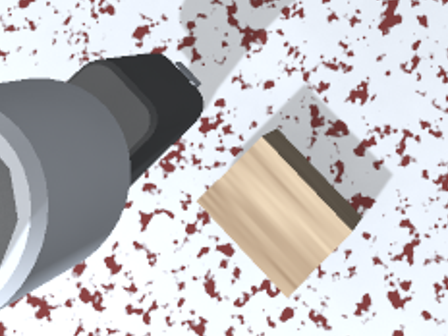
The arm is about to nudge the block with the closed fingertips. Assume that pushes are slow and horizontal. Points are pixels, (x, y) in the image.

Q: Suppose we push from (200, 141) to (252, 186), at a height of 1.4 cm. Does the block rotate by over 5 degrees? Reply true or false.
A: false
